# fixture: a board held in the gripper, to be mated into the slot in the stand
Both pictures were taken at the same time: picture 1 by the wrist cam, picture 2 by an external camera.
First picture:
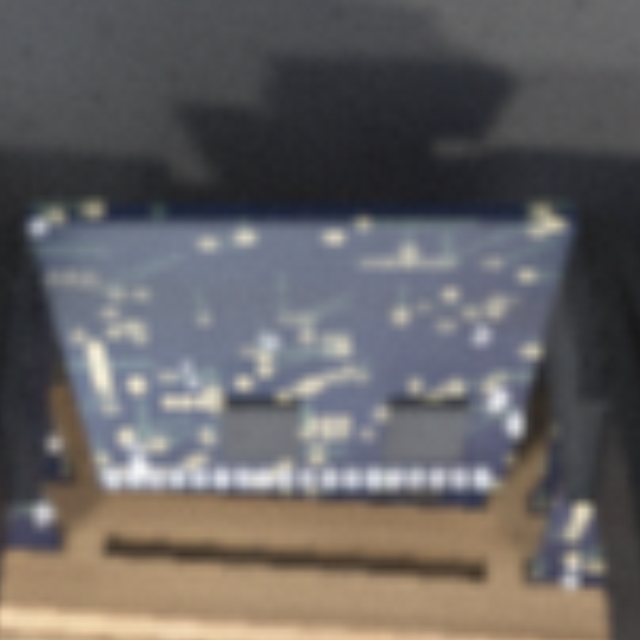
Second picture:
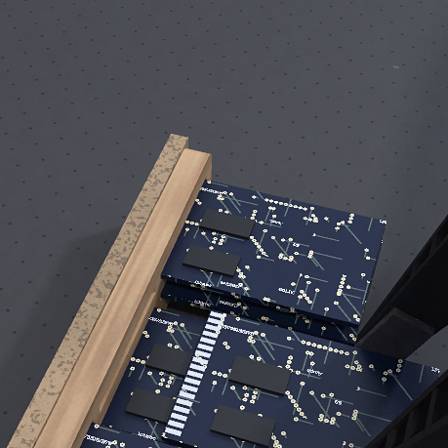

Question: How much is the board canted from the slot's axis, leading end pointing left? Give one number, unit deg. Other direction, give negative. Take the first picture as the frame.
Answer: 0

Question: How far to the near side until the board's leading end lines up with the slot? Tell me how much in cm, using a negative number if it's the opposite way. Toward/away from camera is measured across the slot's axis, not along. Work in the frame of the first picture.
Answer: +0.3

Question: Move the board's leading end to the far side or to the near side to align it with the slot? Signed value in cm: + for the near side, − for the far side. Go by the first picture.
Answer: +0.3

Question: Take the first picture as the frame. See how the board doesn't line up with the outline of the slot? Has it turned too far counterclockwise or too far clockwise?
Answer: counterclockwise

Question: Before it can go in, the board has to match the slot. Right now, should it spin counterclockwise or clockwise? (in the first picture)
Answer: clockwise
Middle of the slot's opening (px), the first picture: (294, 556)
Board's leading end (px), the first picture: (301, 479)
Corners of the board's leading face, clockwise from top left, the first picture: (103, 471), (499, 471), (500, 487), (102, 487)
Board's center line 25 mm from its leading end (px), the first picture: (301, 380)
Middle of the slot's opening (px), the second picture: (129, 345)
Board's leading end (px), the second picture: (186, 371)
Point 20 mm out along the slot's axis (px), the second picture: (210, 368)
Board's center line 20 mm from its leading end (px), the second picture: (269, 394)
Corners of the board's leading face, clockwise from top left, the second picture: (210, 309), (210, 313), (161, 440), (161, 436)
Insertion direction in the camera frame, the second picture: [-0.94, -0.22, 0.25]
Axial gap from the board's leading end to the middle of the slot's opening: 1.5 cm
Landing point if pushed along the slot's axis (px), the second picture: (128, 355)
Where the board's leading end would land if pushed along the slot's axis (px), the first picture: (301, 526)
